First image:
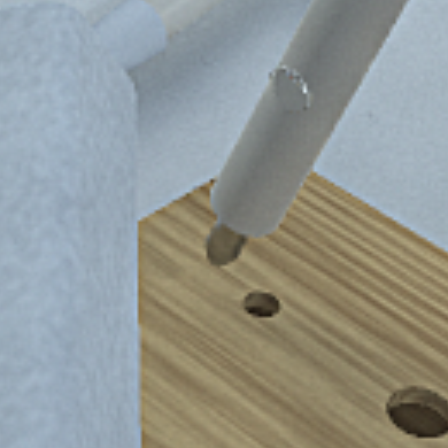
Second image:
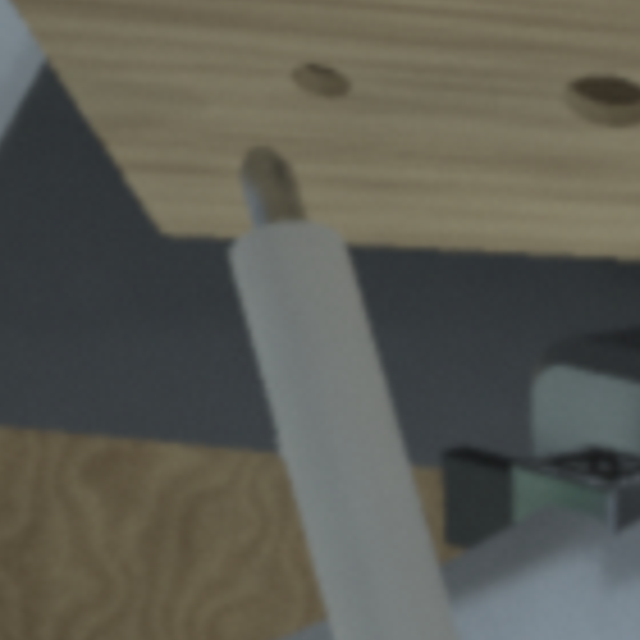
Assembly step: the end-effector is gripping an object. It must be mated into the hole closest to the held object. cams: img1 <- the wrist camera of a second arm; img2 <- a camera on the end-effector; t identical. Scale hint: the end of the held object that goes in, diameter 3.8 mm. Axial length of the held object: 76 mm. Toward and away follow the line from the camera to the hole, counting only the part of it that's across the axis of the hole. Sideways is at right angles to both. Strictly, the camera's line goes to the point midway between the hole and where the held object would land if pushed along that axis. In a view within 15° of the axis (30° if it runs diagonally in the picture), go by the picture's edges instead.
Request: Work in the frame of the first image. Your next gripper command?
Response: Swing the object's rear end 14° to the left and 10° further from the camera, pivoting on its tip. Move the object 5.3 mm to the right. Then guide it straight in.
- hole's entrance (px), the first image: (261, 304)
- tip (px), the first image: (216, 258)
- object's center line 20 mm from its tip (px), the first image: (290, 124)
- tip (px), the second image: (261, 154)
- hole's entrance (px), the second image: (321, 81)
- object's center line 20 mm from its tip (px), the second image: (329, 395)
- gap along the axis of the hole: 4.6 mm
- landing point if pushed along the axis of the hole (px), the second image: (266, 100)
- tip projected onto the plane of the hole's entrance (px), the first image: (210, 294)
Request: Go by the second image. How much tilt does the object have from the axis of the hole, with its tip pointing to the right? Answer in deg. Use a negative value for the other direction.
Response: -16
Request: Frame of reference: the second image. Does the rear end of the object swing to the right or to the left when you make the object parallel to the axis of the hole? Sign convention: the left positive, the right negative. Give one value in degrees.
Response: 16
